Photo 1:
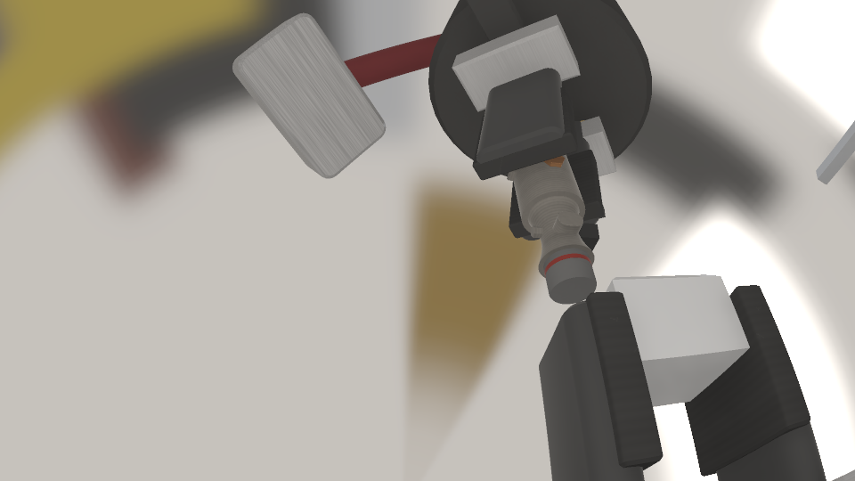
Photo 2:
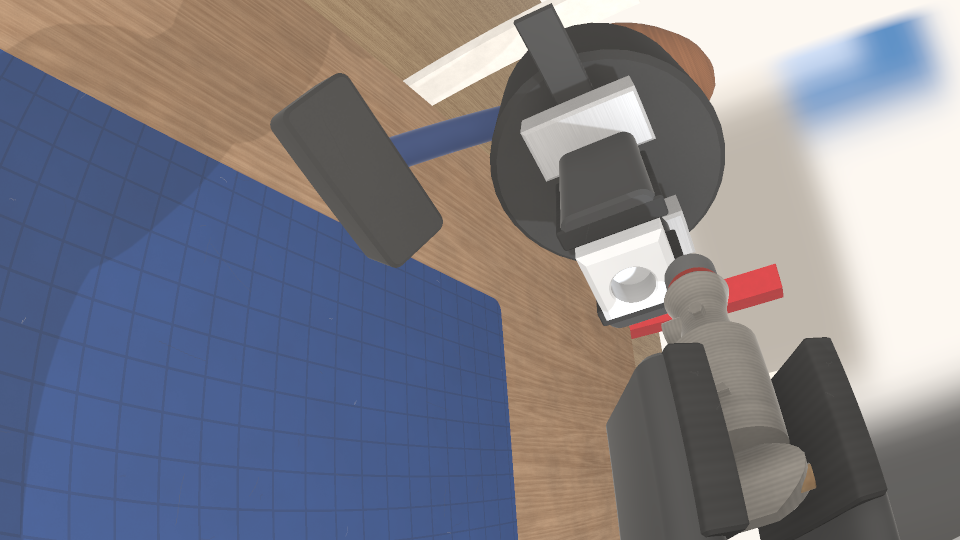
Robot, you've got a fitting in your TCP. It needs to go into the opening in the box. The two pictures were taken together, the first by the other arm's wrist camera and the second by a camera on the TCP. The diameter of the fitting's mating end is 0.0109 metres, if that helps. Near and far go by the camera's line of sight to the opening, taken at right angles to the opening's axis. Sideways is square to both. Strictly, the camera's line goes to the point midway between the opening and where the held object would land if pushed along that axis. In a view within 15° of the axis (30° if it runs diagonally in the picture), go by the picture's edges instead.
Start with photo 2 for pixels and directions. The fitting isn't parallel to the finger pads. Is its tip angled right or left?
Right
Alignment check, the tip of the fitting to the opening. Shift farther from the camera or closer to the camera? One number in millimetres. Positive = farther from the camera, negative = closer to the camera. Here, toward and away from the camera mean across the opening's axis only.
10.4
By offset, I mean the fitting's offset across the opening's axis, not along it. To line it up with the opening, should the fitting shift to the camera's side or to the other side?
the other side
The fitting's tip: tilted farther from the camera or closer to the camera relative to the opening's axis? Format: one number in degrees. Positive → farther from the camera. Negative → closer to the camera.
1
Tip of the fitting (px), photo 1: [573, 291]
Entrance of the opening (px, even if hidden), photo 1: [651, 303]
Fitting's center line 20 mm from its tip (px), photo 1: [556, 223]
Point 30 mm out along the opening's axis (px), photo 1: [609, 191]
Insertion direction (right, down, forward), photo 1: [0.00, 0.75, -0.66]
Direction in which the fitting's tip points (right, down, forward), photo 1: [0.01, 0.75, -0.66]
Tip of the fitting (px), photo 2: [689, 274]
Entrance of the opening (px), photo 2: [633, 286]
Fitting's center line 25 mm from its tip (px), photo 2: [715, 365]
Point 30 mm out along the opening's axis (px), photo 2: [649, 384]
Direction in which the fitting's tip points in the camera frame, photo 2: [0.13, -0.61, 0.79]
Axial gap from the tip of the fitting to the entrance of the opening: 12.9 mm
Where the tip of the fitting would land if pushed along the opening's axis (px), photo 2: [677, 238]
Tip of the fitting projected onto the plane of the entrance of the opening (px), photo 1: [584, 343]
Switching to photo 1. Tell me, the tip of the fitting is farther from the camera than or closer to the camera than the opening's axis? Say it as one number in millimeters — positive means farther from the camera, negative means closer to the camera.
8.0
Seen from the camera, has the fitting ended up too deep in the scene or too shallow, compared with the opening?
Too deep
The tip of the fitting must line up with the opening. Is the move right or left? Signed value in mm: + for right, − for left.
14.4
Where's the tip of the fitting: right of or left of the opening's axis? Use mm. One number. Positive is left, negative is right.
14.4
